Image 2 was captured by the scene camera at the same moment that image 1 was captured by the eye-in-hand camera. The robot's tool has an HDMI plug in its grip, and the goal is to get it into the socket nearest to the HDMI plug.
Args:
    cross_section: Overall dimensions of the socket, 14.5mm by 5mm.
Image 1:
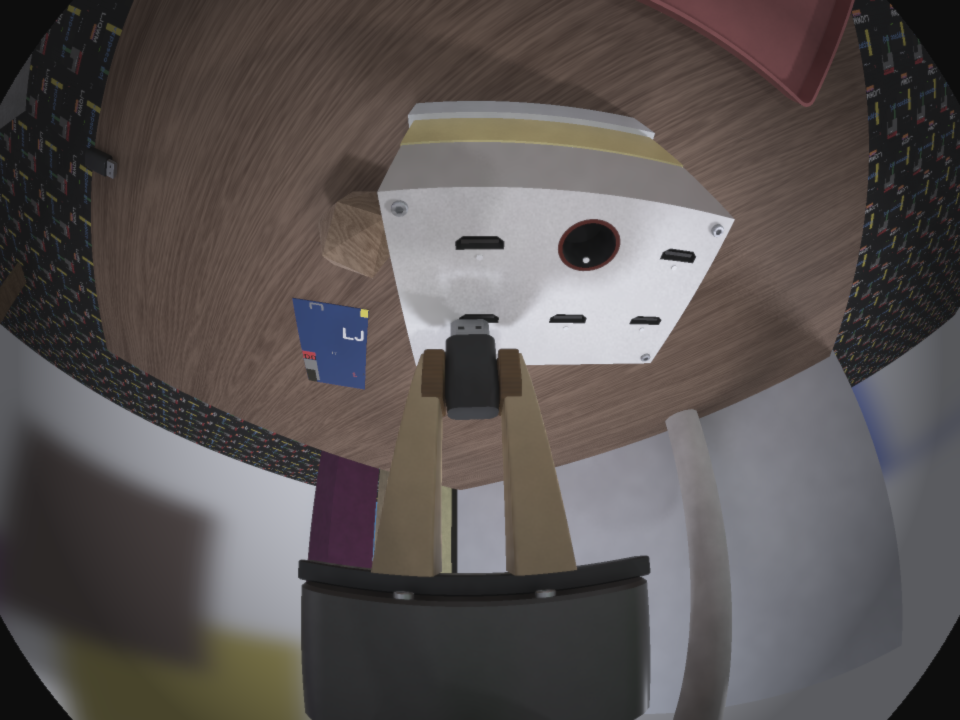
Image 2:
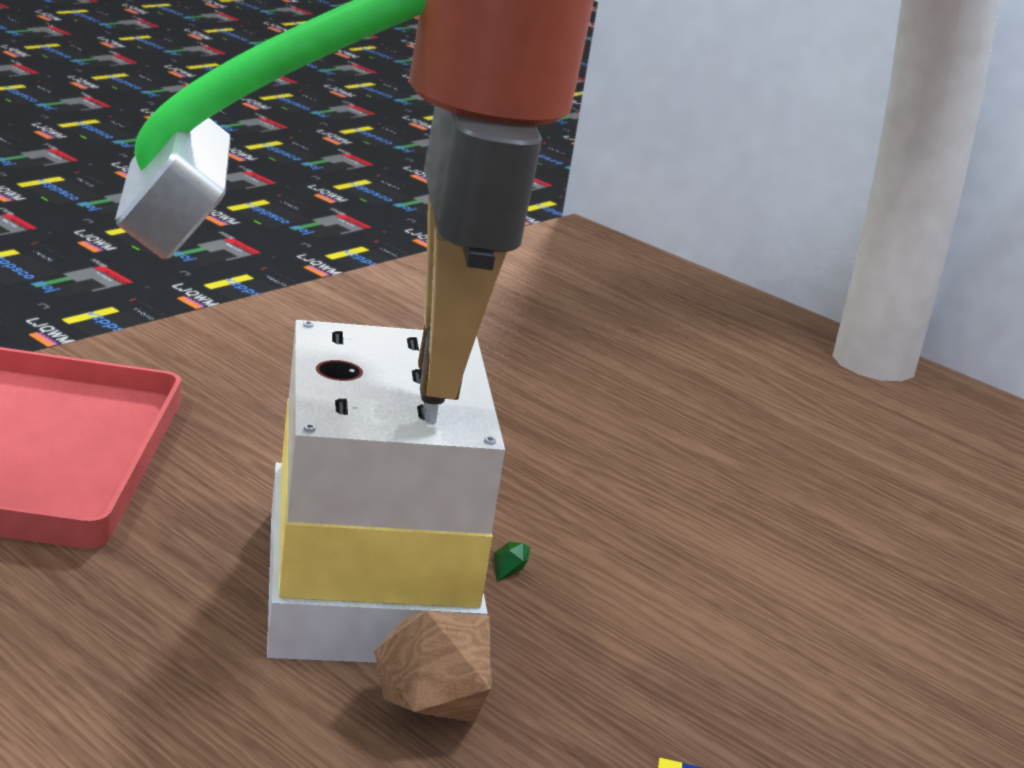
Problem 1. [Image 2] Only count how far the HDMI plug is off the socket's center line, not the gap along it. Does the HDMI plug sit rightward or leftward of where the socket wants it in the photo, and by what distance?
Rightward, 2.5 mm
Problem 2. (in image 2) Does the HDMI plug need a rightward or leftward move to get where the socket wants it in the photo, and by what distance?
Leftward, 2.5 mm
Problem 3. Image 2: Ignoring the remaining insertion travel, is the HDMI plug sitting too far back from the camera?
No.
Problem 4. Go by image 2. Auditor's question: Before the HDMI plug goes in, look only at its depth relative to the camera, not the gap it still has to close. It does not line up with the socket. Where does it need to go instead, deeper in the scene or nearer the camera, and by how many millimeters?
Deeper in the scene, 3.2 mm
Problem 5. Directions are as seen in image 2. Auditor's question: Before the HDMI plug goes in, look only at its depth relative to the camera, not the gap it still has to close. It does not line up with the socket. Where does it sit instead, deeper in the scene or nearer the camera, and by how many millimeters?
Nearer the camera, 3.2 mm
